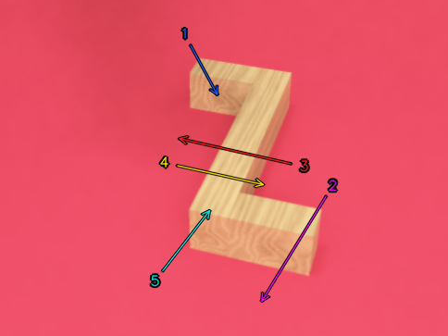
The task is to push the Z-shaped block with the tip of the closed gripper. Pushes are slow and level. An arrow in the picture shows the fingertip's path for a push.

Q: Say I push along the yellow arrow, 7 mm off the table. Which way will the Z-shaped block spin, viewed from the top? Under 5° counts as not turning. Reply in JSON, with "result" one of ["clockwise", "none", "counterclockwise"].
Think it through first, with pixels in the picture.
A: The push goes from (177, 165) to (263, 184).
In the picture, it goes mostly right.
The center of mass is at (246, 151). Projected to the push's height, it's at (245, 159).
The push's line passes below the center of mass.
Pushing right, below the center of mass, turns it counterclockwise.
Answer: {"result": "counterclockwise"}
